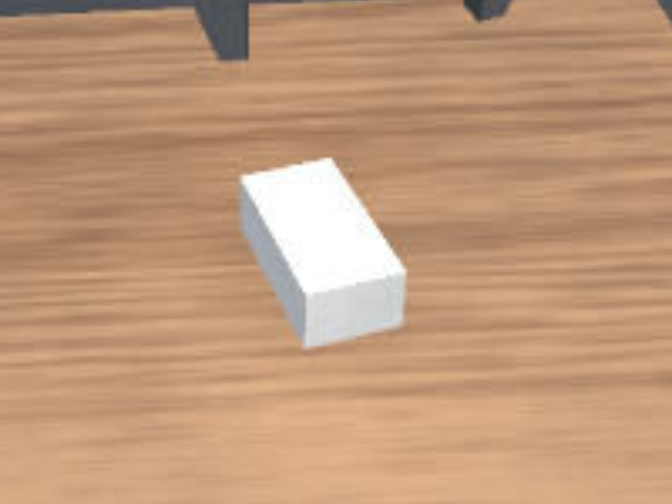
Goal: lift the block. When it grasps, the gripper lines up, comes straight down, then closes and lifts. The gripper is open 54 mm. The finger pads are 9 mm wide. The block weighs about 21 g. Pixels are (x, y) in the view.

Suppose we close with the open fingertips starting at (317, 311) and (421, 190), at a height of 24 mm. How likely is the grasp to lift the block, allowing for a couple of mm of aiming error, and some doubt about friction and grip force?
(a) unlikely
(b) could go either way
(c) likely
a
